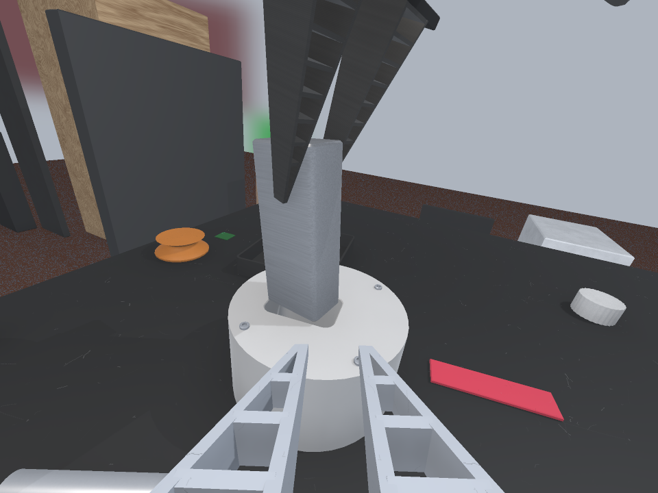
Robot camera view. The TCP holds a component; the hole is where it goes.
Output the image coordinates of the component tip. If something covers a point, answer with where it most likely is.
[303, 300]

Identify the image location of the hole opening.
[304, 303]

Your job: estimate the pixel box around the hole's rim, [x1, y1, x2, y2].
[260, 283, 344, 329]

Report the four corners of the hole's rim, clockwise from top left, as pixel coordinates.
[282, 283], [344, 299], [331, 329], [260, 309]

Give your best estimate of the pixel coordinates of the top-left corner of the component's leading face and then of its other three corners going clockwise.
[268, 299], [293, 283], [337, 302], [314, 322]

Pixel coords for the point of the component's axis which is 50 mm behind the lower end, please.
[300, 231]

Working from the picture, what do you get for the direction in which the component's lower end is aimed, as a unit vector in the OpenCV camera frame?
[-0.01, 0.90, 0.43]

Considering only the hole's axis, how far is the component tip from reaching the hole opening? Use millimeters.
2.2 mm

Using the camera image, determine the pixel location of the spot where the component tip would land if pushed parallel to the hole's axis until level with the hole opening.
[302, 303]

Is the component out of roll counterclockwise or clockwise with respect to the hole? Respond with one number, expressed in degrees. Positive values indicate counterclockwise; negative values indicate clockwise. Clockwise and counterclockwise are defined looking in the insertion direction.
-19

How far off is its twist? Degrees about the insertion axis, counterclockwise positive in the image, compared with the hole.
-19

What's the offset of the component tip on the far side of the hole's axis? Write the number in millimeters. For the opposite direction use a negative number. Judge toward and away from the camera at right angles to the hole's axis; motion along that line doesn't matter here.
+0.4

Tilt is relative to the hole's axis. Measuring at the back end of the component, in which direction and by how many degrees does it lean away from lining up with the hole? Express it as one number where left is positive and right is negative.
+5°

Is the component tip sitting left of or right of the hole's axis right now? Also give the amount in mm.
Left, 1.2 mm

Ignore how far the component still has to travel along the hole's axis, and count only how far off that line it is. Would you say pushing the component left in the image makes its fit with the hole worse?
Yes
